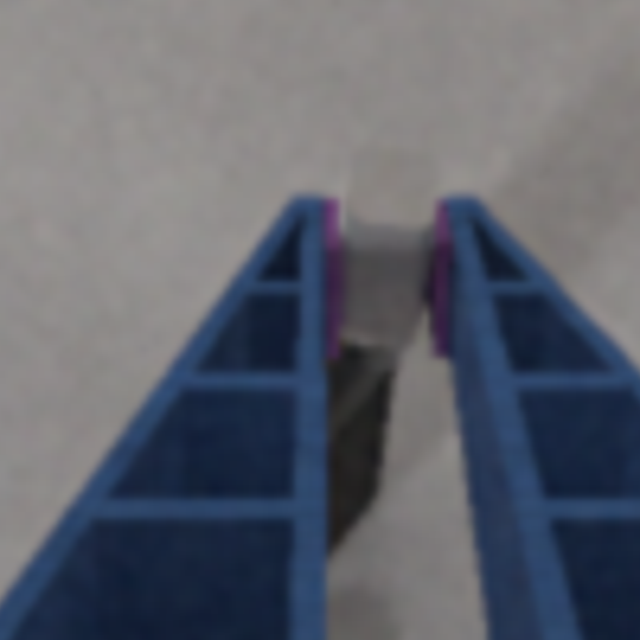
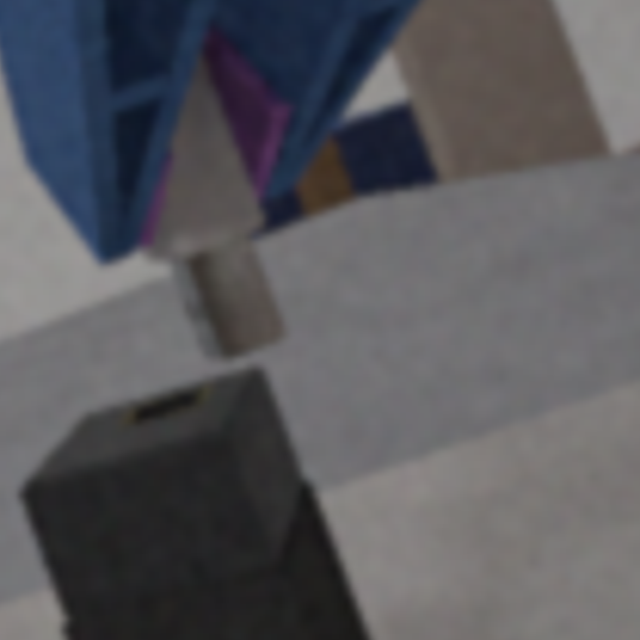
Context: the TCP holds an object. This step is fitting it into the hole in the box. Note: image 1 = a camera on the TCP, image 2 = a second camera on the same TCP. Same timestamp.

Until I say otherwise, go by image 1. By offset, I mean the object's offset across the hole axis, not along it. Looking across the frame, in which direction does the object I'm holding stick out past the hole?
To the right.
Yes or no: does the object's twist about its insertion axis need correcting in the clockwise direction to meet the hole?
Yes
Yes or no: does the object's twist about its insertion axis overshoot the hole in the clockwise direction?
No
